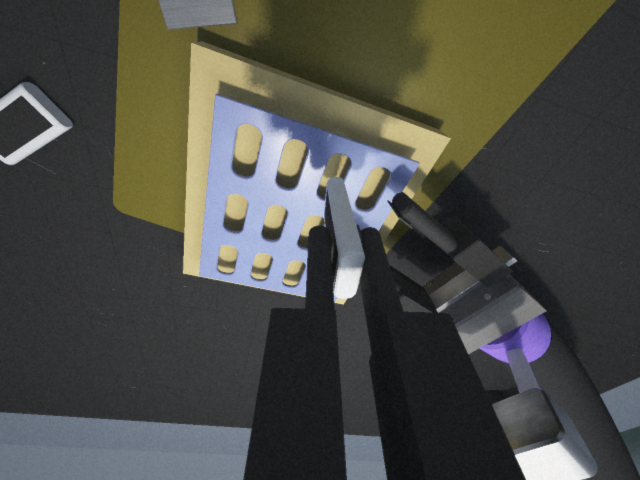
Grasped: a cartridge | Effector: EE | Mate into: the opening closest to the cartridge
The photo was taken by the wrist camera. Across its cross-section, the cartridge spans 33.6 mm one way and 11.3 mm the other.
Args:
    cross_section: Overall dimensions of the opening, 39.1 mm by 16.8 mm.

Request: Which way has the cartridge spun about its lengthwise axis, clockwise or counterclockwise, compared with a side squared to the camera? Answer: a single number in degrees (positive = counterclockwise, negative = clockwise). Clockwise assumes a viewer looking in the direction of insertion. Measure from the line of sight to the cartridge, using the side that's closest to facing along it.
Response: -15

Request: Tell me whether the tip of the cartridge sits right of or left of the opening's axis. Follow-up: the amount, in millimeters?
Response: left, 2 mm

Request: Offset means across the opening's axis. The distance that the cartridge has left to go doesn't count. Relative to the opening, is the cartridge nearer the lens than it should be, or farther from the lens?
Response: Farther

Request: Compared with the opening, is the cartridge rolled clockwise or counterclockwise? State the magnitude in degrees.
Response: counterclockwise, 15 degrees

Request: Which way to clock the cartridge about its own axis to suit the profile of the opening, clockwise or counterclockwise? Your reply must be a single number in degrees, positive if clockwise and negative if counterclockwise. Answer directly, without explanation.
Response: 15

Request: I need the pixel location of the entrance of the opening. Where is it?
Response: (333, 179)

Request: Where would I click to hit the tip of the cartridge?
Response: (333, 198)

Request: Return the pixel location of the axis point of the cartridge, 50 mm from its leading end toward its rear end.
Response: (343, 250)

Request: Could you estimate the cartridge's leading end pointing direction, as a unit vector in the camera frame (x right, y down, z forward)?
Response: [-0.05, -0.63, 0.77]

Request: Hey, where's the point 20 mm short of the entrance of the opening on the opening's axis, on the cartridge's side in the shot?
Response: (335, 192)

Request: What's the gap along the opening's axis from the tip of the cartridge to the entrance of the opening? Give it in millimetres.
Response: 24 mm

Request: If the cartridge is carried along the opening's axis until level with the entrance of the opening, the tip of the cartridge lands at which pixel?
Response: (331, 182)

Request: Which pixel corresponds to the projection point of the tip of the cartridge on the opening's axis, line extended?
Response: (336, 195)
